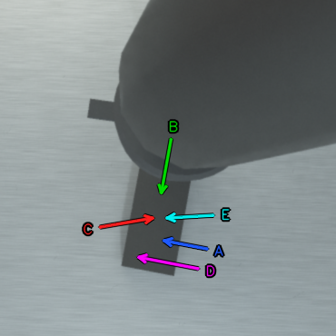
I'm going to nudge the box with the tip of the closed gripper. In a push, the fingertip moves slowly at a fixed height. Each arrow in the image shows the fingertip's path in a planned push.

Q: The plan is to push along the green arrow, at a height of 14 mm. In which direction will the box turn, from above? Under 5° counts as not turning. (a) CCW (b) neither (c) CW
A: b
